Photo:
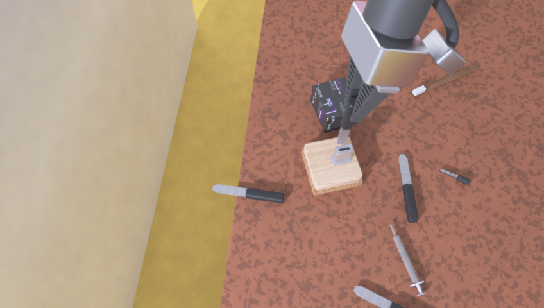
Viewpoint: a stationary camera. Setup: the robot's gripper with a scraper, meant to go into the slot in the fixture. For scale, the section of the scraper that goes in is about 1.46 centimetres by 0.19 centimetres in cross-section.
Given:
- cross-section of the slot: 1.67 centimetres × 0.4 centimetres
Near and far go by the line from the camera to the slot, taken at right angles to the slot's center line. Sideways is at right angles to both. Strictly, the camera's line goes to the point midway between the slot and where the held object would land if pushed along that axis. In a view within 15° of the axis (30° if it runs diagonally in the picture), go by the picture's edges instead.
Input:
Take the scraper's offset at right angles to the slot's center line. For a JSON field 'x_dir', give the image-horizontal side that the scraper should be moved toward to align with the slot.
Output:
right
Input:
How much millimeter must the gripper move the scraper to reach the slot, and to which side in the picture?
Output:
7.9 mm to the right
